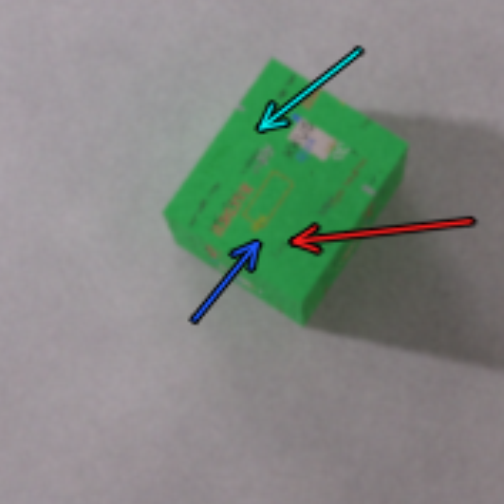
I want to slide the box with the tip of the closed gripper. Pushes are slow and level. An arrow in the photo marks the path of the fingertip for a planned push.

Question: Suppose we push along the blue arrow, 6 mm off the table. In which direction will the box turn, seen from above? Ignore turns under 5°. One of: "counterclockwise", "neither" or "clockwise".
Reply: neither
